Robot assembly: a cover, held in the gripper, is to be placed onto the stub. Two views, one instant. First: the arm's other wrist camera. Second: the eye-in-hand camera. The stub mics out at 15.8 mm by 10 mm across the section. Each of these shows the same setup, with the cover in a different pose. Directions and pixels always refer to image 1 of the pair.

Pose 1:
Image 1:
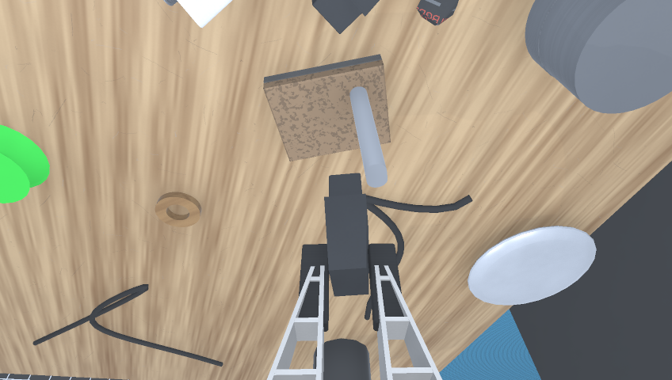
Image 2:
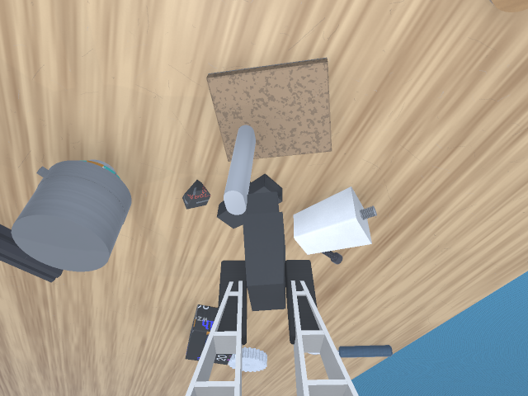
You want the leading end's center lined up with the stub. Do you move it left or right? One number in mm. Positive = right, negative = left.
14.8

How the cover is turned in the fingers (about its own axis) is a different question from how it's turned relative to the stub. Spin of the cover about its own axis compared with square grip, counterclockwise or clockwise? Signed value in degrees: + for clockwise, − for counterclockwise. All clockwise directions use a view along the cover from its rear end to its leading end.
-6
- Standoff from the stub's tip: 5.0 mm

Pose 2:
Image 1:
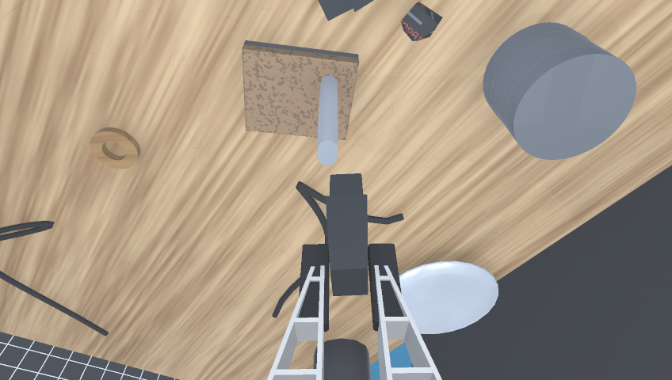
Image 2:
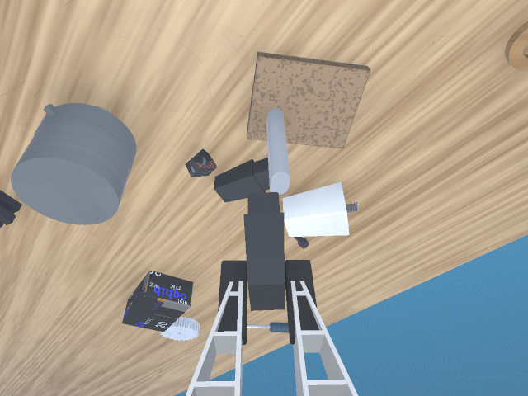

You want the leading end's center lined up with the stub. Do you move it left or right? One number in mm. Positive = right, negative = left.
-9.0

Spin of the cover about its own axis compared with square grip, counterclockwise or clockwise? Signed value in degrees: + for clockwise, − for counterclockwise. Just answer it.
-3
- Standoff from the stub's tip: 21.8 mm

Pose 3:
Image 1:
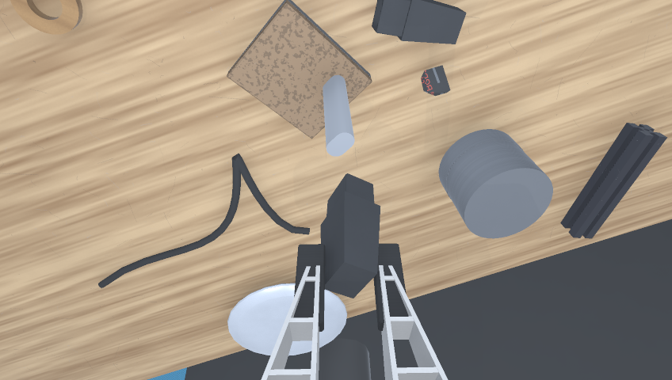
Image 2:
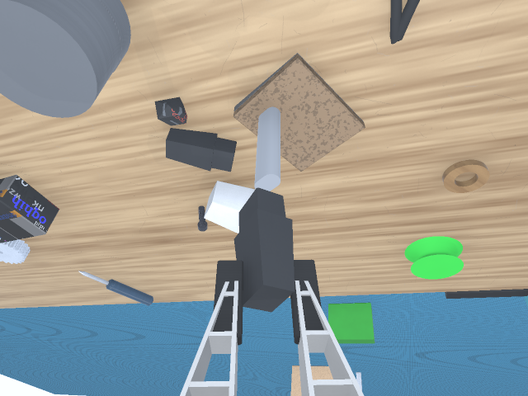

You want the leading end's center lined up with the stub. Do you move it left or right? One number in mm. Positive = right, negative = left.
-2.0

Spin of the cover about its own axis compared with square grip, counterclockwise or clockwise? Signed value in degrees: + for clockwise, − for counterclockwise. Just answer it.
27
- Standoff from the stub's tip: 24.7 mm
